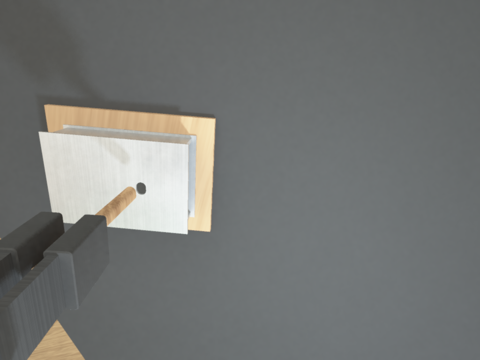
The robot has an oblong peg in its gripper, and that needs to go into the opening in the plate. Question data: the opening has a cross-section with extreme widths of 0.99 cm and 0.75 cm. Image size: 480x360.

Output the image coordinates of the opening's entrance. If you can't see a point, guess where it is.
(141, 188)
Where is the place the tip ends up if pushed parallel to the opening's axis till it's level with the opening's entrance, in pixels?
(144, 179)
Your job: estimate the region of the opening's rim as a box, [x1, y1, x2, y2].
[136, 182, 146, 194]
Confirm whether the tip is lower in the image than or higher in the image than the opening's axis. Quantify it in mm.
Higher, 7.5 mm
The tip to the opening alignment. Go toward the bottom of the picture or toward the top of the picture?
Down
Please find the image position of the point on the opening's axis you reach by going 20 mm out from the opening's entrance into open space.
(130, 199)
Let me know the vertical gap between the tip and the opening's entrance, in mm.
25.8 mm
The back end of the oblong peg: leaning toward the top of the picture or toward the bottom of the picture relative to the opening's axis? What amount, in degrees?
Down, 2°
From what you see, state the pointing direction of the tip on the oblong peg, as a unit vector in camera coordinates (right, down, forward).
[0.12, -0.37, 0.92]
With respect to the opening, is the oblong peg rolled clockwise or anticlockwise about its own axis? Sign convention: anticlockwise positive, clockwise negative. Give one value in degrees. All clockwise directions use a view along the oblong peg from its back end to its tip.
0
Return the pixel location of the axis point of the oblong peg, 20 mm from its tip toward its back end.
(115, 207)
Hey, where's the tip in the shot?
(130, 193)
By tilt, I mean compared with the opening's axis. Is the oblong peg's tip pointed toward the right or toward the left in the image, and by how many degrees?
Toward the right, 4°
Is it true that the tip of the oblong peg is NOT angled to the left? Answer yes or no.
yes
